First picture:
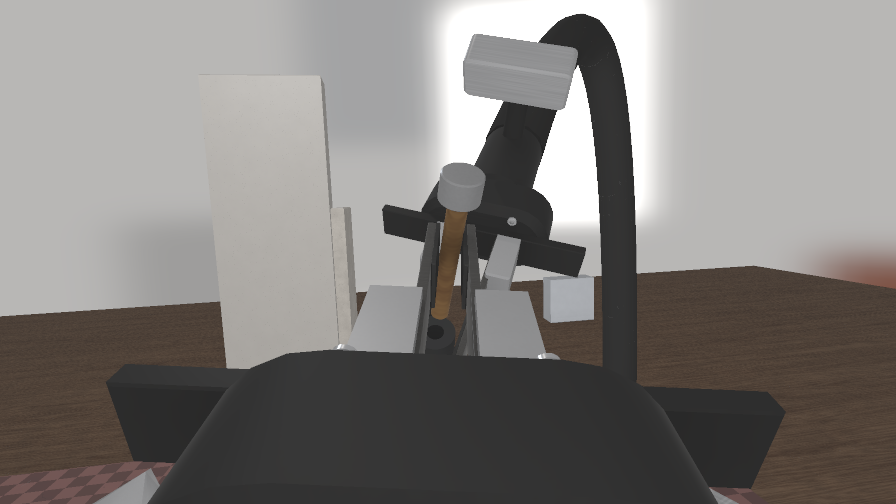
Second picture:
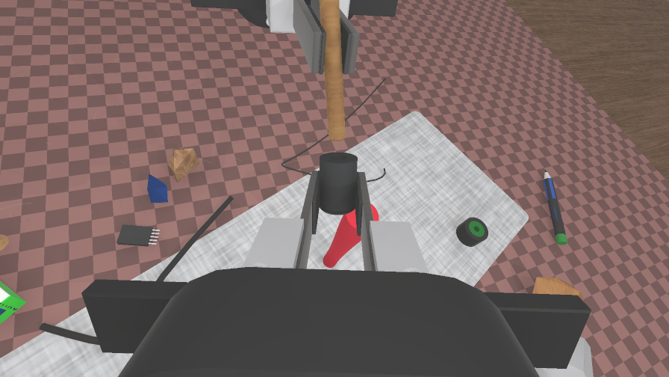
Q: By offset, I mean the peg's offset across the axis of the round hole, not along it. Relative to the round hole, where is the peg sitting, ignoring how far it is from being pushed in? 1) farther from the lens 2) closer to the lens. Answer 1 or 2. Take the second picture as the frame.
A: 2
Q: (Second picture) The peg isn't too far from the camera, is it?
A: No, it isn't.
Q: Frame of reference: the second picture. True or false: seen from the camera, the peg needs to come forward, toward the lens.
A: False
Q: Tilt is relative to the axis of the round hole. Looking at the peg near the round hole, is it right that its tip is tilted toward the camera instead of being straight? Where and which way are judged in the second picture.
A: No
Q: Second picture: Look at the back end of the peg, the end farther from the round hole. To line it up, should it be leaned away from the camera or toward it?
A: Away
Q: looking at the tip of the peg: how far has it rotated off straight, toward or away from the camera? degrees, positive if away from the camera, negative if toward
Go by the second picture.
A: +4°
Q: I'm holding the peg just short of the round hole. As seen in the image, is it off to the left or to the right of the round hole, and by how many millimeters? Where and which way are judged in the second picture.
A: To the left, 1 mm
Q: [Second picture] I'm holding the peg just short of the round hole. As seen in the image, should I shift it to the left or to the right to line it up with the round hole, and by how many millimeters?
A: To the right, 1 mm
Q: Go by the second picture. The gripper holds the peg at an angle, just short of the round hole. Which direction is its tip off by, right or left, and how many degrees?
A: Right, 5 degrees
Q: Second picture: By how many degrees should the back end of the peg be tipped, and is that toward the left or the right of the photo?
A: 5°, toward the right.
